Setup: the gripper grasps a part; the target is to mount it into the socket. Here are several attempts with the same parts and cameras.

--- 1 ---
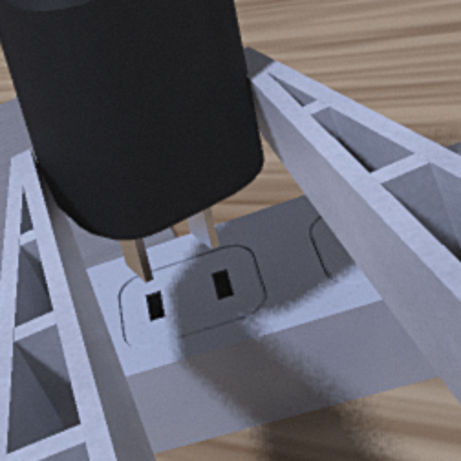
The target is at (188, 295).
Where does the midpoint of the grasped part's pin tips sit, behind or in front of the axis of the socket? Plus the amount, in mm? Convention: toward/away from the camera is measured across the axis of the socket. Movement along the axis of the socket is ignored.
11 mm in front

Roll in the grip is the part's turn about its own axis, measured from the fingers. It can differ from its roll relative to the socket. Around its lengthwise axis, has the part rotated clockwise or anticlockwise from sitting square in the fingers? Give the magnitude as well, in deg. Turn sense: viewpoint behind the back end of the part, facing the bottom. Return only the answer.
17 degrees anticlockwise

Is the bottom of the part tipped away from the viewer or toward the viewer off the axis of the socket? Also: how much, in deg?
2 degrees away

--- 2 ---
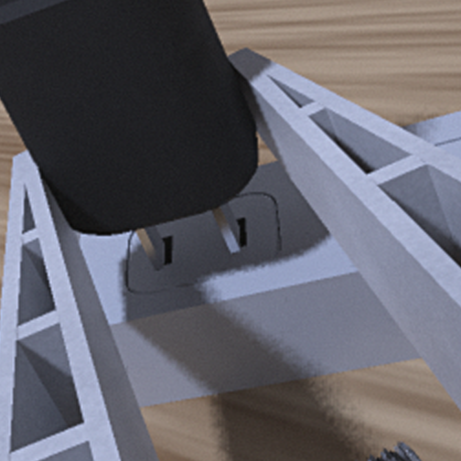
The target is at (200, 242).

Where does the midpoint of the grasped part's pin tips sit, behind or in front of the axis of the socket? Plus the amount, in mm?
4 mm in front

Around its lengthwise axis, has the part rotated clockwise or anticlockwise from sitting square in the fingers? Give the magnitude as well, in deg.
17 degrees clockwise

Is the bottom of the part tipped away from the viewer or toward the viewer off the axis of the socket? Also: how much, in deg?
0 degrees

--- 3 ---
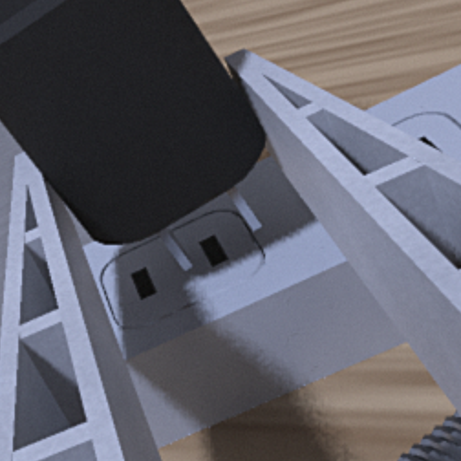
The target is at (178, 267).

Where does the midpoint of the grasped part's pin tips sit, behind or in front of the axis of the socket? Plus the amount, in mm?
0 mm

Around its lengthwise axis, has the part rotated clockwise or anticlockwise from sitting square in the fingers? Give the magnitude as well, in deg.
0 degrees

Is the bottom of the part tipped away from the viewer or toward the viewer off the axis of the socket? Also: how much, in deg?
0 degrees

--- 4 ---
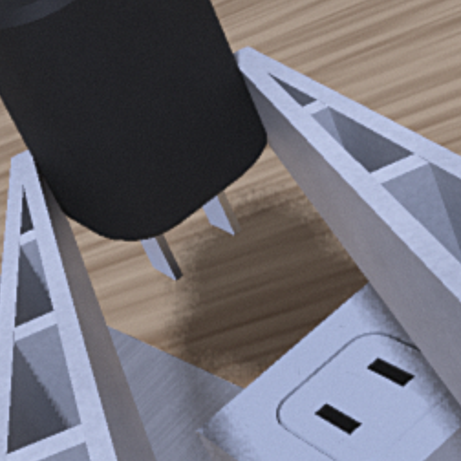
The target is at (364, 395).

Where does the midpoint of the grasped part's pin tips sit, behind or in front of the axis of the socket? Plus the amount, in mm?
7 mm behind

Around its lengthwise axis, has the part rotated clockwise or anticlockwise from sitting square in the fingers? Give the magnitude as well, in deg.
23 degrees anticlockwise

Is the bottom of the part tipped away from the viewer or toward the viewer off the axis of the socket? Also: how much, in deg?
0 degrees

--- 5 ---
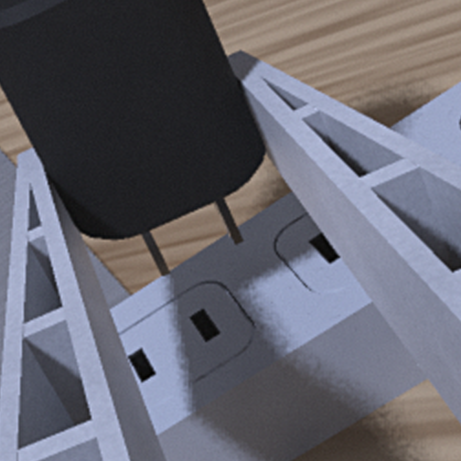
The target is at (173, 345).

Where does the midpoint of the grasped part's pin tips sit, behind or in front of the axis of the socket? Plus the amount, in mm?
1 mm behind

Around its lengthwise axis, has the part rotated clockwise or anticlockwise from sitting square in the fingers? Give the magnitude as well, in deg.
0 degrees

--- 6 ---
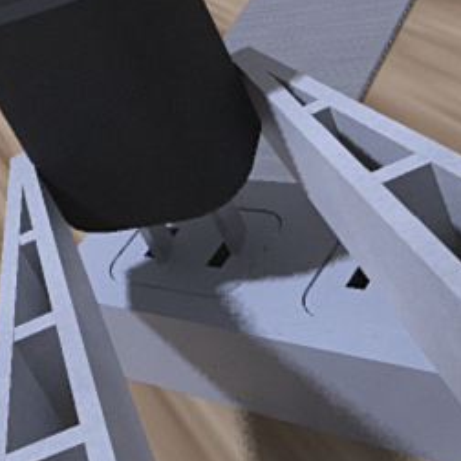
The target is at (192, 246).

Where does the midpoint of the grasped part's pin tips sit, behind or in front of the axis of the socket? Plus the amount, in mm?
2 mm in front

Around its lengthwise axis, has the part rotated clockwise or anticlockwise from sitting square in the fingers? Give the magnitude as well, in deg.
28 degrees clockwise

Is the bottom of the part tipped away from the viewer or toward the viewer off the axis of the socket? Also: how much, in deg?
0 degrees

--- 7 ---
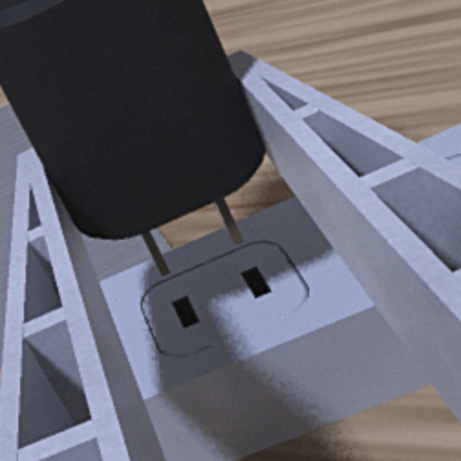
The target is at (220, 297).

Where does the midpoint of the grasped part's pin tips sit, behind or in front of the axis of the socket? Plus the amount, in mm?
0 mm

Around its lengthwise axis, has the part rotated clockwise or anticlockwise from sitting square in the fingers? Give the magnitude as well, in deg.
0 degrees

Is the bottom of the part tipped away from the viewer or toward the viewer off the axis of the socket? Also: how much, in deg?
0 degrees

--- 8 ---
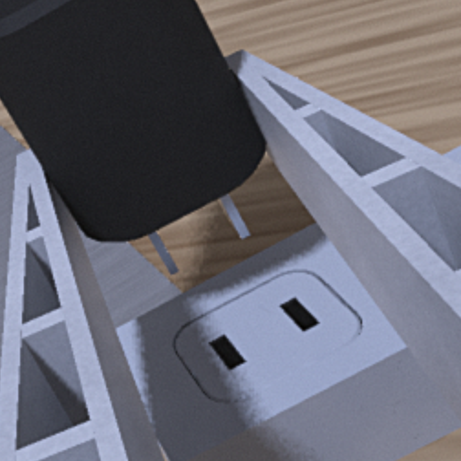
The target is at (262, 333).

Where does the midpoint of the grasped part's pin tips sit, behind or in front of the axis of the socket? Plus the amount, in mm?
13 mm behind

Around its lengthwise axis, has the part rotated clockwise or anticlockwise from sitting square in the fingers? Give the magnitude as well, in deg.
2 degrees anticlockwise

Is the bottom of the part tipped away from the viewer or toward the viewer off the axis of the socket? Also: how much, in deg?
0 degrees
